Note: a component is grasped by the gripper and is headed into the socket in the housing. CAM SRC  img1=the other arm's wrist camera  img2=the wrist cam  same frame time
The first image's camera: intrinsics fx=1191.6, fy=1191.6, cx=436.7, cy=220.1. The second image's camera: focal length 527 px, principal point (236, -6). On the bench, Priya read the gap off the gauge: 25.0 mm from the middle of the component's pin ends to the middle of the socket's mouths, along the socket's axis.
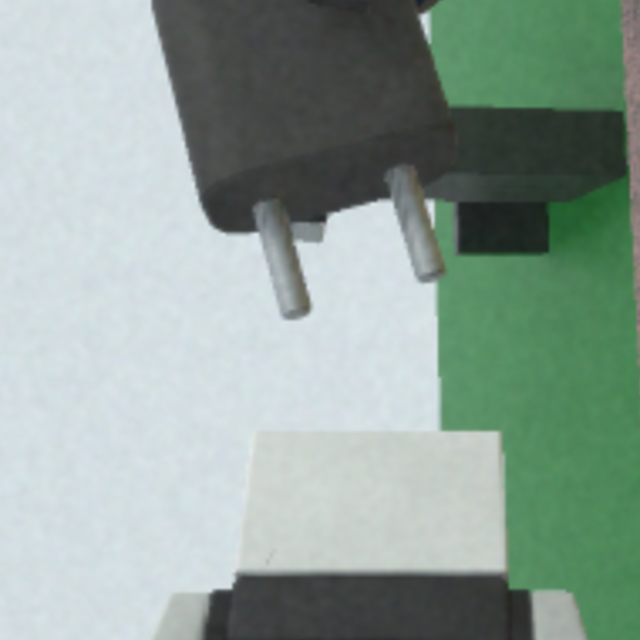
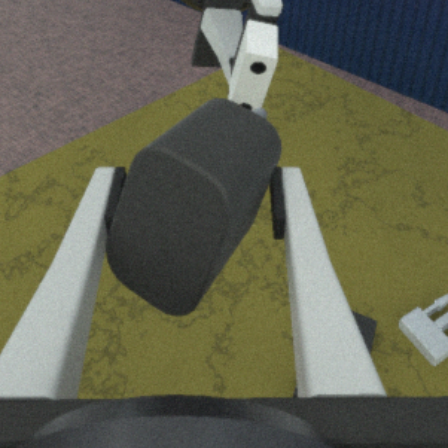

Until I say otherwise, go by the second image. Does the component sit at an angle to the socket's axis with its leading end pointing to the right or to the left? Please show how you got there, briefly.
Leading end at (250, 141)
30 mm back along its center line: (204, 190)
If it were straight, that would be at (246, 236)
The difference has a component of 43.7 px to the left
At about 4.12 px/mm, that's 43.7 / 4.12 = 10.6 mm
Its back end leans asin(10.6 / 30) = 21° that way, so its leading end points to the right
Answer: right

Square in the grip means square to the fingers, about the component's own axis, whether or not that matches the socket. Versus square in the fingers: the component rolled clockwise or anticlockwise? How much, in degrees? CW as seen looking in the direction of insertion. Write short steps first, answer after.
Across its leading end, its midline runs from (244, 137) to (256, 144)
Square in the fingers, that would run from (243, 140) to (256, 142)
So it's rolled about 20° clockwise
Answer: clockwise, 20 deg

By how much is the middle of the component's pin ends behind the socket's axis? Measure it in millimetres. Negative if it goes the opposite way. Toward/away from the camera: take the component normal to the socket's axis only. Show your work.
The second image: leading end at (250, 141), socket at (251, 88)
The first image: leading end at (365, 297), socket at (378, 456)
Let g be the gap along the axis, d the offset away from the second image's camera, and s the offset to the right in the second image
s ≈ 0.3 mm
In the second image it looks 15.1 mm out along the axis: 0.68 g + 0.73 d = 15.1
In the first image it looks 21.1 mm out along the axis: 0.84 g - 0.08 d - 0.54 s = 21.1
Solving: g = 25.1 mm, d = -2.7 mm
Answer: -2.7

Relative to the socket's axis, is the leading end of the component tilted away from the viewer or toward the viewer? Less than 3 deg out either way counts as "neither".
away

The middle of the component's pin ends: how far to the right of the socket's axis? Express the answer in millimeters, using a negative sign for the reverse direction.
0.3
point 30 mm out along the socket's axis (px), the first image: (385, 271)
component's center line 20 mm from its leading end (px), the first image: (328, 165)
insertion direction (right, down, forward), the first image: [0.00, 0.72, -0.69]
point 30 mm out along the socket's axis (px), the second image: (248, 160)
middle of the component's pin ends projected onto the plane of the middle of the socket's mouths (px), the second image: (252, 83)
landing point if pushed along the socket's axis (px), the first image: (357, 455)

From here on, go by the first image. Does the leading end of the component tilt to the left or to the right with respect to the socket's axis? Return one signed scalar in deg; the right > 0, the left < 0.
18
